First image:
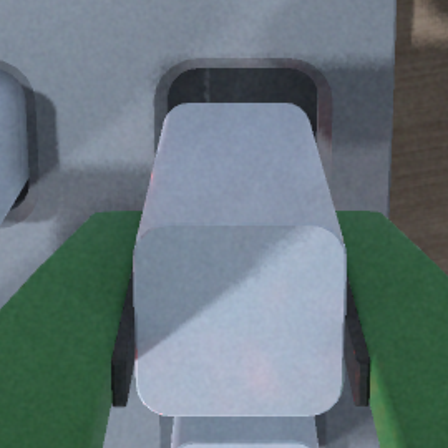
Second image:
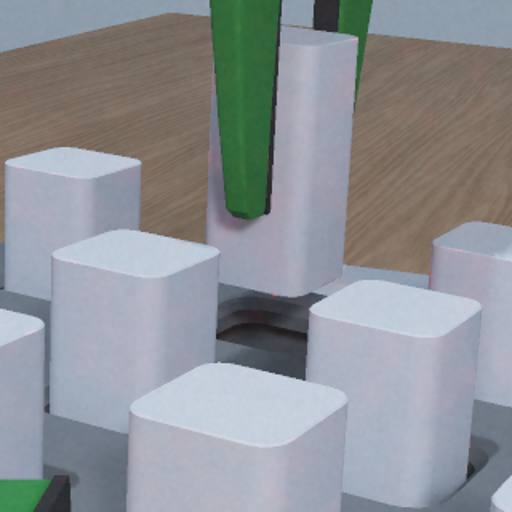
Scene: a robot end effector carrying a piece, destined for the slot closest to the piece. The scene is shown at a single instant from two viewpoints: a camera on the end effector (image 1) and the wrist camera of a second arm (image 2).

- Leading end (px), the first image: [236, 172]
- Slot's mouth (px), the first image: [243, 144]
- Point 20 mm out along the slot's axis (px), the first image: [245, 192]
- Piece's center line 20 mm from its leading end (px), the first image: [237, 228]
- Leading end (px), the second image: [274, 276]
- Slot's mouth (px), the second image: [268, 323]
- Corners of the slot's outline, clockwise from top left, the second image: [183, 327], [246, 296], [351, 319], [294, 352]
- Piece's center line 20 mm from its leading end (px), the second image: [280, 167]
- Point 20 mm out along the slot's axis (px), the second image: [274, 216]
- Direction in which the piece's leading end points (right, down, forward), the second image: [-0.07, 0.96, 0.26]
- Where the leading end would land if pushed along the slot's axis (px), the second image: [271, 326]
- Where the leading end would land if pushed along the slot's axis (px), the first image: [236, 151]
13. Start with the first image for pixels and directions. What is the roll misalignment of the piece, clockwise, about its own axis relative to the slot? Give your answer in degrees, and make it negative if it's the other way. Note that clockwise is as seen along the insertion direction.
0
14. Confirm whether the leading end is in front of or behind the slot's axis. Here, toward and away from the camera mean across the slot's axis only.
Behind
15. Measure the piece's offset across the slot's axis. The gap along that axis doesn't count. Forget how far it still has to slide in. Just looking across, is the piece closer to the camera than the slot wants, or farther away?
farther away
